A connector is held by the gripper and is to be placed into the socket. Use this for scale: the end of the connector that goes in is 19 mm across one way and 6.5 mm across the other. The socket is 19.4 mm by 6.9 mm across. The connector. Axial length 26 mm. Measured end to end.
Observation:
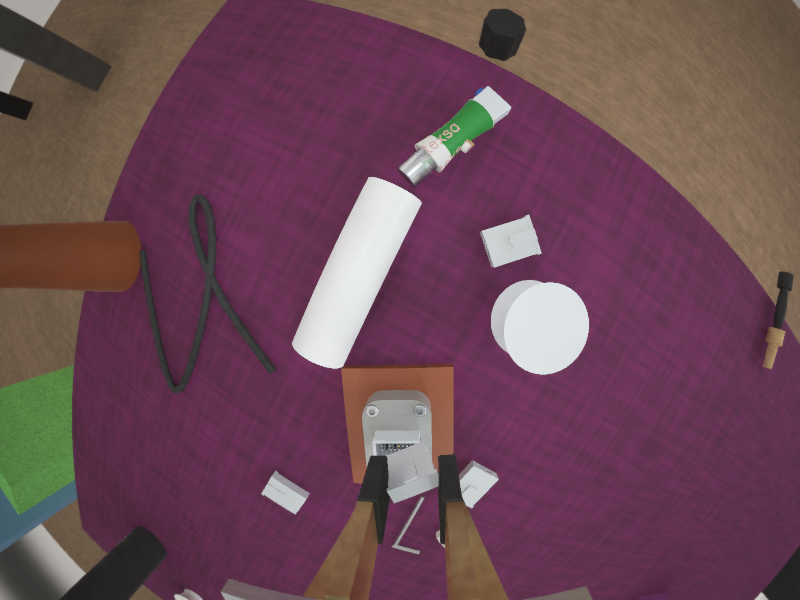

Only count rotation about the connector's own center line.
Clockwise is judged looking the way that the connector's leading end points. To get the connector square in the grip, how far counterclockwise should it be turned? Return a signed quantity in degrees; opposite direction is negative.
-20
